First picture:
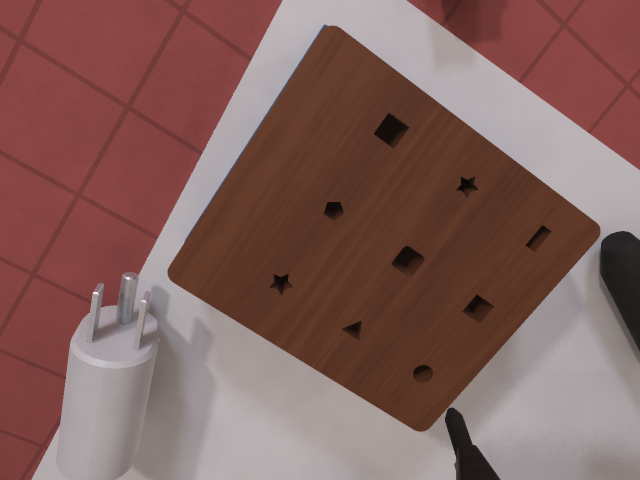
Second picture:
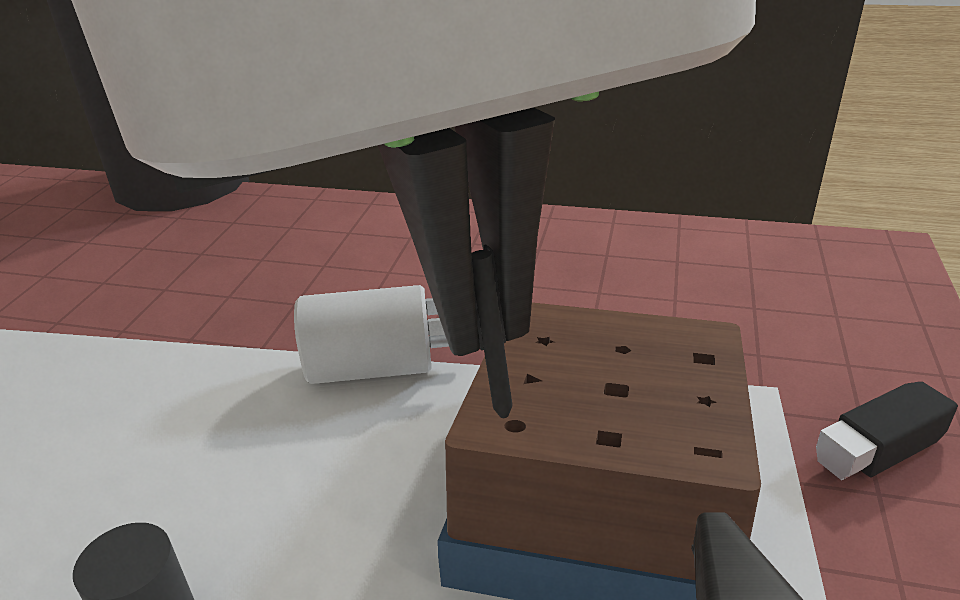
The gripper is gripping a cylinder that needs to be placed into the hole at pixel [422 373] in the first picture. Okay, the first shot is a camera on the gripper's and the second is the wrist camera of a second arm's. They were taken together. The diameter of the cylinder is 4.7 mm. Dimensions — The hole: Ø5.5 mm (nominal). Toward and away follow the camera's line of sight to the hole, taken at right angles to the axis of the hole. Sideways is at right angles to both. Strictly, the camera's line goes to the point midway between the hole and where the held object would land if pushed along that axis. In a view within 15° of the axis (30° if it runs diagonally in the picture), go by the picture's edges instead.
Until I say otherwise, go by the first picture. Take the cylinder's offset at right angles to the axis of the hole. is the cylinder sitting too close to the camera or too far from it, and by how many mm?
too far from the camera, 7.6 mm
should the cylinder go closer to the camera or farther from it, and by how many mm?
closer to the camera, 7.6 mm
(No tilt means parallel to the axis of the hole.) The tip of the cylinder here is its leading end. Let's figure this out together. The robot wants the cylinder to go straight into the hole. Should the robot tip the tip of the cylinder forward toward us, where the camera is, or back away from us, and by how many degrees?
Back away from us, 8 degrees.
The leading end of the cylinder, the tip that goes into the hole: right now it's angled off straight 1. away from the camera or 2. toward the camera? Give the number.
2
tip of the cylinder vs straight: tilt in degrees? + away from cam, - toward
-8°
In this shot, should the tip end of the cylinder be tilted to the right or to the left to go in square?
It should be tilted to the left.
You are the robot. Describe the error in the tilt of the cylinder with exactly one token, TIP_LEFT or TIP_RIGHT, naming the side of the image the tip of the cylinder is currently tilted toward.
TIP_RIGHT
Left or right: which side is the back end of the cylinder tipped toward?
Left
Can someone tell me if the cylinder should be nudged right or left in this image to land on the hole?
It should be nudged left.
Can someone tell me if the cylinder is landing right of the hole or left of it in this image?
It's landing right of it.
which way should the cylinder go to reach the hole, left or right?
left
